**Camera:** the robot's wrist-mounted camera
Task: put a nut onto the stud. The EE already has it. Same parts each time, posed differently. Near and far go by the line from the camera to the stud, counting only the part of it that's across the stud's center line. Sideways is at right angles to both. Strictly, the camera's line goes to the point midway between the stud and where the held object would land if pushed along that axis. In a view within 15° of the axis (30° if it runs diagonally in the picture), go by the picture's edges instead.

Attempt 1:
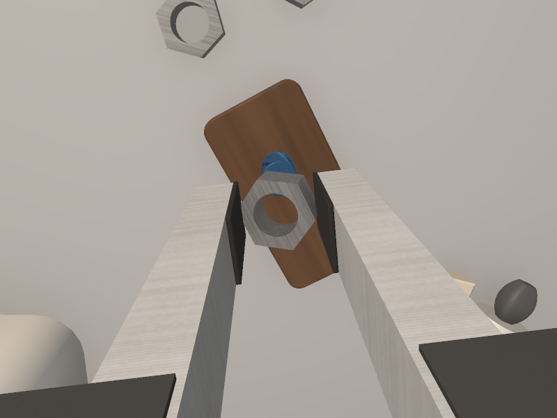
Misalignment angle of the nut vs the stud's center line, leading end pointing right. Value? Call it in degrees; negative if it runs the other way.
15

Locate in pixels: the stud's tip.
(279, 179)

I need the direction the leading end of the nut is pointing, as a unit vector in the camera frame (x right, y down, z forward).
[0.22, -0.31, 0.92]

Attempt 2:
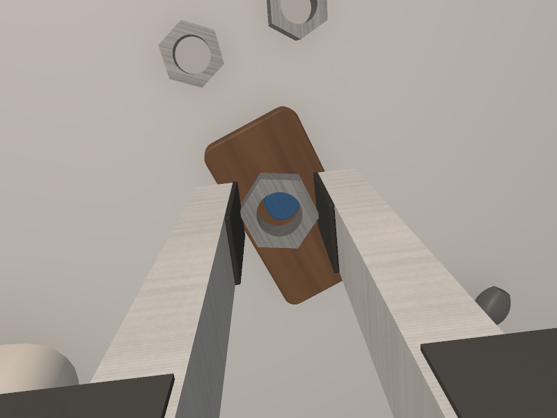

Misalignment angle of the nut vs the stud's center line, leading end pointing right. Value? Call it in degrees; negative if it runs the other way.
4

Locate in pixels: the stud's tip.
(282, 204)

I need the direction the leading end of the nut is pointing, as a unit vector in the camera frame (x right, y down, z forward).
[-0.04, -0.26, 0.97]

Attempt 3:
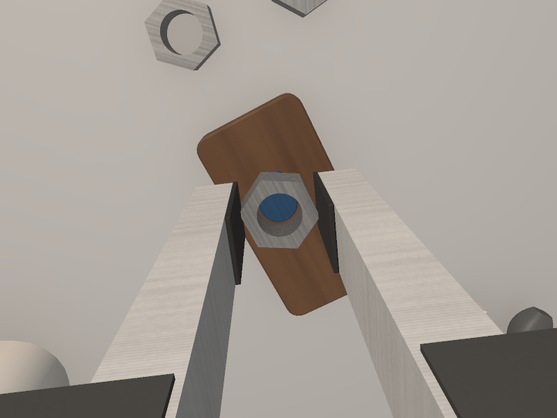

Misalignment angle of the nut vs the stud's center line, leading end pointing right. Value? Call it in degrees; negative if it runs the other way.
0

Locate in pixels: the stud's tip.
(278, 204)

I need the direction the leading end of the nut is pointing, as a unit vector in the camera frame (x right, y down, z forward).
[-0.04, -0.31, 0.95]

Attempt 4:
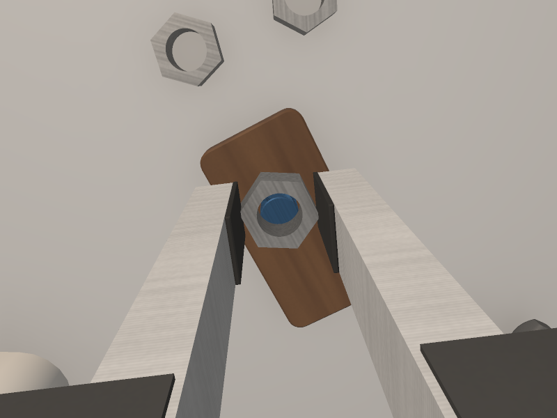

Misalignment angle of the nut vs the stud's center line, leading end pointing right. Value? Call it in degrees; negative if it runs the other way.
0

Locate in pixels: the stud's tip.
(279, 215)

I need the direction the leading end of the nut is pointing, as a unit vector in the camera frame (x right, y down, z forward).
[-0.04, -0.31, 0.95]

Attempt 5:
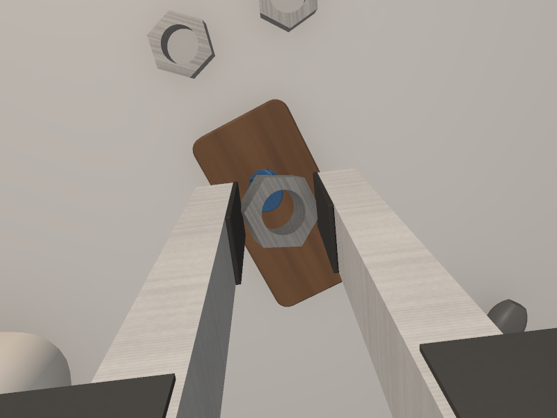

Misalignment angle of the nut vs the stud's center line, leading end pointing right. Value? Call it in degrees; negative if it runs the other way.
-15

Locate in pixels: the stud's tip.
(265, 195)

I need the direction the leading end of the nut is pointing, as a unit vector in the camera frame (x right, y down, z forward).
[-0.29, -0.13, 0.95]

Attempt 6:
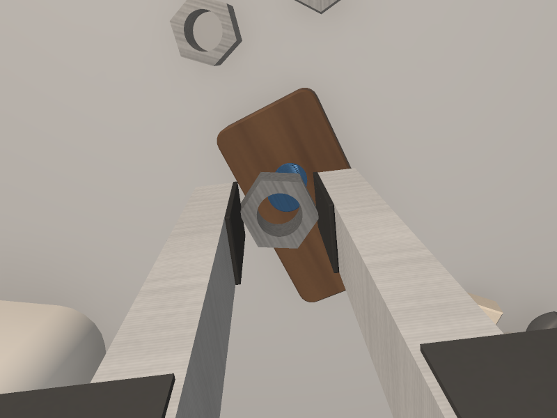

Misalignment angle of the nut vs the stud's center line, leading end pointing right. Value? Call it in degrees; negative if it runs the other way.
-7

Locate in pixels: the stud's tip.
(286, 194)

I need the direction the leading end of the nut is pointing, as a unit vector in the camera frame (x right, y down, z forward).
[-0.04, -0.31, 0.95]

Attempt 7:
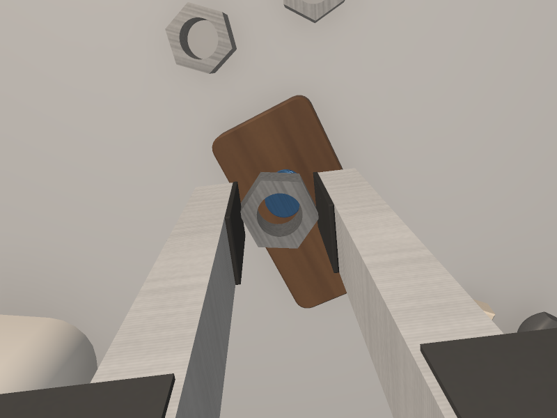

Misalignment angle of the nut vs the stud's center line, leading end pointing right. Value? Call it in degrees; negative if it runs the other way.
-5

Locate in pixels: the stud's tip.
(283, 200)

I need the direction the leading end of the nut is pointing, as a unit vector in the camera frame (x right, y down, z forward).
[-0.04, -0.31, 0.95]

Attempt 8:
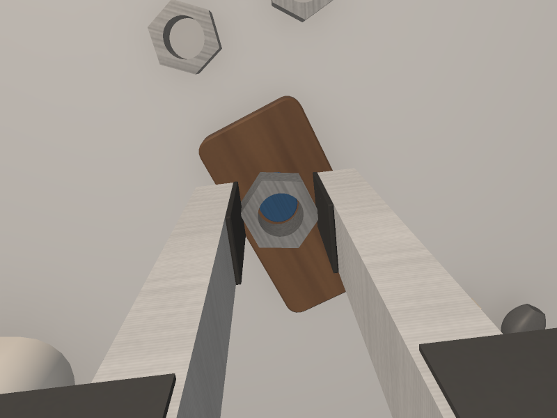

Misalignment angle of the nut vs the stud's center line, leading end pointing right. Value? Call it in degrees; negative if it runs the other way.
-3

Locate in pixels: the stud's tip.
(278, 204)

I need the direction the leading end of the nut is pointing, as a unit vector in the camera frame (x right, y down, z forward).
[-0.09, -0.31, 0.95]
